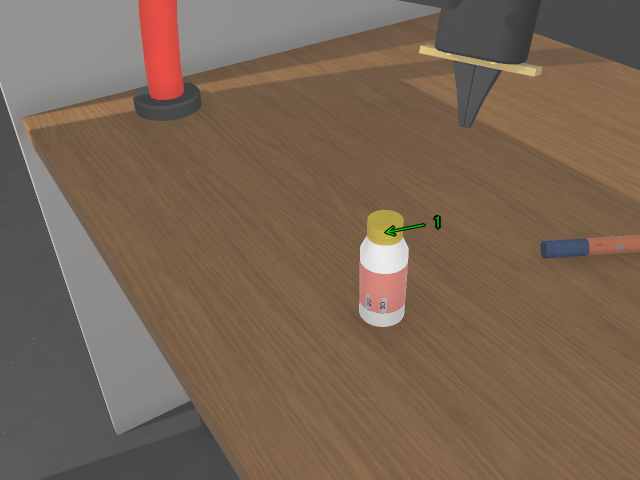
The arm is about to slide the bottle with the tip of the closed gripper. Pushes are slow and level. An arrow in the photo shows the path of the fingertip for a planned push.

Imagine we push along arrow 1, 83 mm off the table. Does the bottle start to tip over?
Yes.
